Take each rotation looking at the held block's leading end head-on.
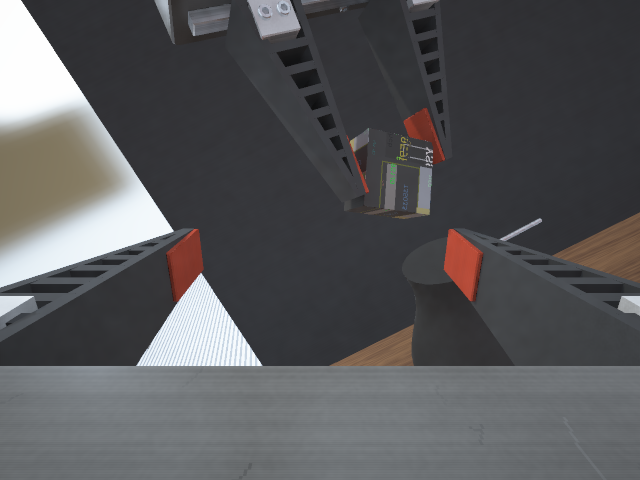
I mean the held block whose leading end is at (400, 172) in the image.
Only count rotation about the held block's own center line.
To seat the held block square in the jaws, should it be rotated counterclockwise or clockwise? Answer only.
counterclockwise
